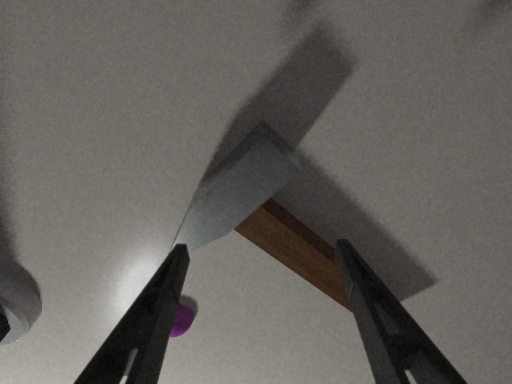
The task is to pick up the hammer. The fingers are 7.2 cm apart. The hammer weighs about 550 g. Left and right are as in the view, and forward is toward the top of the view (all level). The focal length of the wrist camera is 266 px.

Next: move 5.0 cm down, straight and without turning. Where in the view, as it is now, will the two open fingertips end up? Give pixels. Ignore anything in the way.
[204, 196] and [315, 193]

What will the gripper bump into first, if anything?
The hammer
